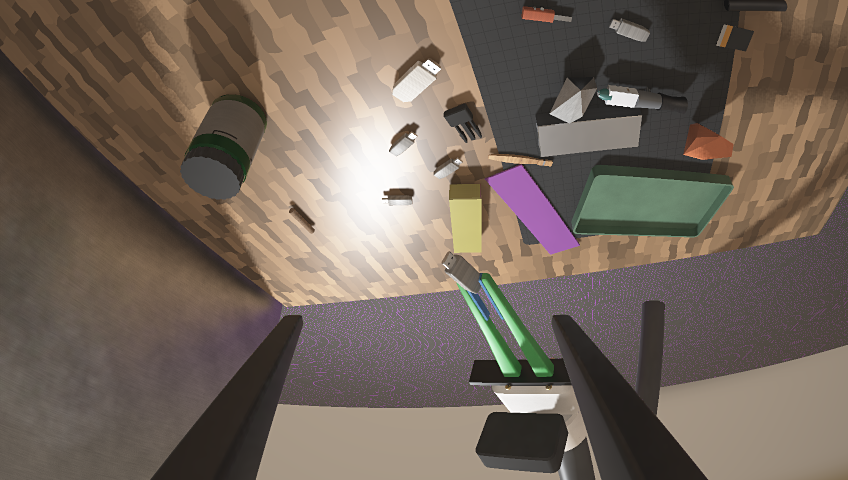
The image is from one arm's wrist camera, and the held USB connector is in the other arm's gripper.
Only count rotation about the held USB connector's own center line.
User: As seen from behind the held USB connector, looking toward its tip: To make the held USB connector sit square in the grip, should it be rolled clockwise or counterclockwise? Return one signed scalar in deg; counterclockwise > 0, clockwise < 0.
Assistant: -25
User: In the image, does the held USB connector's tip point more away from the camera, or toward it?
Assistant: Toward
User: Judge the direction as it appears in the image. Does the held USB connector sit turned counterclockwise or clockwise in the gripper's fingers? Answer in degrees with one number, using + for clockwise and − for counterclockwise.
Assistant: 25
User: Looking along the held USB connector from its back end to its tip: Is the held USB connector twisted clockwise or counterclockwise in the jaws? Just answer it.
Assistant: Counterclockwise
